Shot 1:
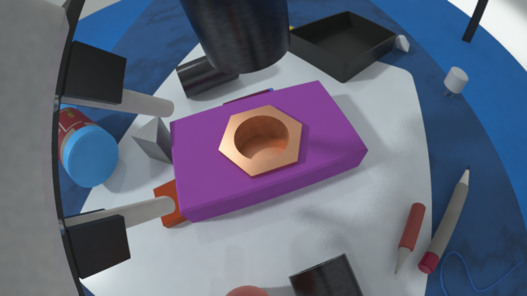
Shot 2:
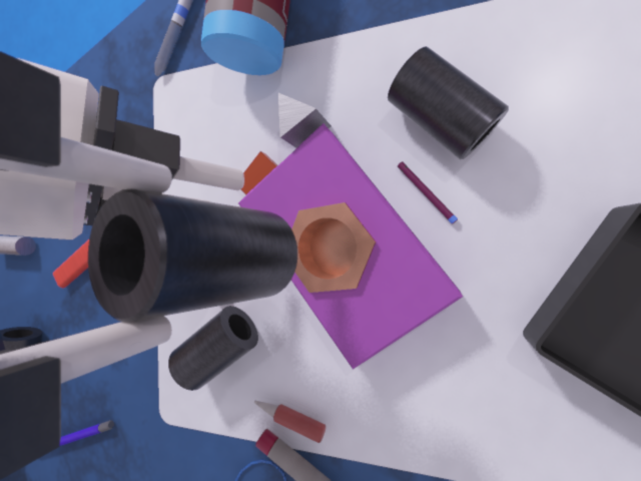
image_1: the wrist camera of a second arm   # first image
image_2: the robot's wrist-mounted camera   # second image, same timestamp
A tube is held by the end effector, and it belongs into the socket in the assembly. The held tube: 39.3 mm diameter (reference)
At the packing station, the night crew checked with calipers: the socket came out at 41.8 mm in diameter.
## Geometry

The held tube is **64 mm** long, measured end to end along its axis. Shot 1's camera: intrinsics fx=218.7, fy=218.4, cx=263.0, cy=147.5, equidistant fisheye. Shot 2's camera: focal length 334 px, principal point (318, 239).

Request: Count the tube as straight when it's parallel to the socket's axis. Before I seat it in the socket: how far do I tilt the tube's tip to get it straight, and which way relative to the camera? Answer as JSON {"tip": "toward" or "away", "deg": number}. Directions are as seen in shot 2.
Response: {"tip": "away", "deg": 11}
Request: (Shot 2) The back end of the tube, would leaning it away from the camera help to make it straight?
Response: No
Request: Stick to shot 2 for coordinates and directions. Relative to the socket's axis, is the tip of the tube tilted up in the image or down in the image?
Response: Down
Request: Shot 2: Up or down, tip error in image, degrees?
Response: Down 3°
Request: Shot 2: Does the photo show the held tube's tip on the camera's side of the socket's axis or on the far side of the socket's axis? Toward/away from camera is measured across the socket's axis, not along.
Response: Far side
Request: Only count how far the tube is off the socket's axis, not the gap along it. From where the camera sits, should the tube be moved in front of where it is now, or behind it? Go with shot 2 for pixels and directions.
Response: in front
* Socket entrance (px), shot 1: (261, 136)
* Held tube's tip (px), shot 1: (247, 43)
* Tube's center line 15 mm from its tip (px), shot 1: (240, 17)
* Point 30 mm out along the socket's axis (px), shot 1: (258, 108)
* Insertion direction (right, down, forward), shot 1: [0.05, 0.54, 0.84]
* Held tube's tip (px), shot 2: (262, 254)
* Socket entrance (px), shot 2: (326, 248)
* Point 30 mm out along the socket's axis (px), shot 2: (311, 249)
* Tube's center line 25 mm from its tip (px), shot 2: (221, 254)
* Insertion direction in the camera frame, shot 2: [0.32, 0.00, 0.95]
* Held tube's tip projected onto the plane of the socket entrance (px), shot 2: (319, 249)
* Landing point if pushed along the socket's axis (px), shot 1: (259, 142)
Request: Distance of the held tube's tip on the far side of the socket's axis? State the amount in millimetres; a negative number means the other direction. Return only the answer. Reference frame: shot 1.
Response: -5.0
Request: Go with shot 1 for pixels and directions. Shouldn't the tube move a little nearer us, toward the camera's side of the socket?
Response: No
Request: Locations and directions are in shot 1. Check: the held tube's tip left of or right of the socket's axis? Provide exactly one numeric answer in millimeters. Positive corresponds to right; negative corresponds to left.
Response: -1.8
